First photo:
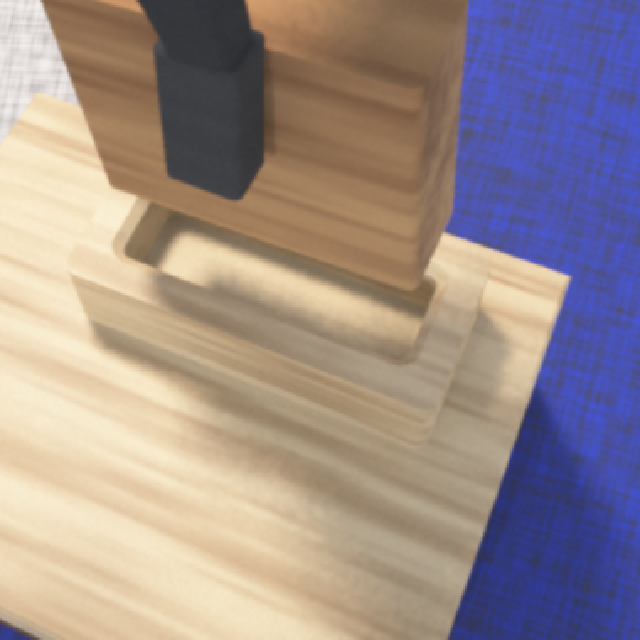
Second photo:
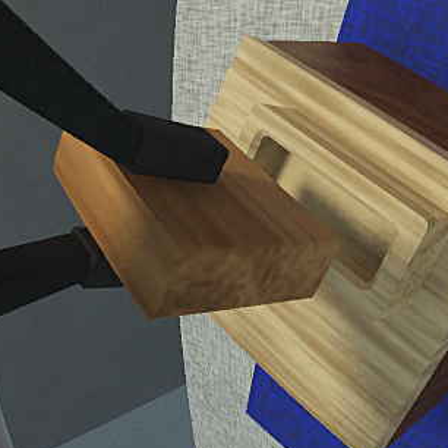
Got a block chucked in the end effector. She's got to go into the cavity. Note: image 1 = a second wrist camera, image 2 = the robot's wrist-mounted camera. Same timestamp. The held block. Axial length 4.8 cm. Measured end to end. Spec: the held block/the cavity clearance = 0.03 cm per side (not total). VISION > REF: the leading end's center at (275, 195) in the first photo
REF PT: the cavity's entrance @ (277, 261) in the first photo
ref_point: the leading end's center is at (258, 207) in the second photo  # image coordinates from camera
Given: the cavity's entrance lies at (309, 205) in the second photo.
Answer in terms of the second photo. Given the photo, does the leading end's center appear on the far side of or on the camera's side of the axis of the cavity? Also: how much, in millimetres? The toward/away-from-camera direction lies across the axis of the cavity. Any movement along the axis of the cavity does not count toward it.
0 mm
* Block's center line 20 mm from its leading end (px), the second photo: (201, 205)
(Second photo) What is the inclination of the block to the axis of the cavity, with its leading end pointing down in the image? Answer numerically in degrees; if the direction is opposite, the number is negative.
3
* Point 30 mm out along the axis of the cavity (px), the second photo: (240, 207)
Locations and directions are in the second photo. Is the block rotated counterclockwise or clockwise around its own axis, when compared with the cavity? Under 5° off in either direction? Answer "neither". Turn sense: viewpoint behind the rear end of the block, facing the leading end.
neither
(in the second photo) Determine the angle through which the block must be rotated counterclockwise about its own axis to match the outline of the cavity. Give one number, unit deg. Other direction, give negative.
1
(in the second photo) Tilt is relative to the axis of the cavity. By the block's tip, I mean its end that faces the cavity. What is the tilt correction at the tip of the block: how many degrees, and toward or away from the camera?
3° away from the camera
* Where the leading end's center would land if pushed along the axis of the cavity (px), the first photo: (278, 262)
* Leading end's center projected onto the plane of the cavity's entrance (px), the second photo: (309, 205)
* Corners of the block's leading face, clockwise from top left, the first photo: (154, 111), (455, 206), (415, 293), (105, 185)
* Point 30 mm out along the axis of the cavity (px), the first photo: (273, 172)
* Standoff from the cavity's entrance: 23 mm
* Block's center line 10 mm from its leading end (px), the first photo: (269, 160)
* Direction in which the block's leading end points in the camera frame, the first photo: [0.11, 0.55, 0.83]
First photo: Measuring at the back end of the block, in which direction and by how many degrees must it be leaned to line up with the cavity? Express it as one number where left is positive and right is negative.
-4°
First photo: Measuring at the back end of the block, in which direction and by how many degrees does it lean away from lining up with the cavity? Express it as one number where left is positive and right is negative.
+4°
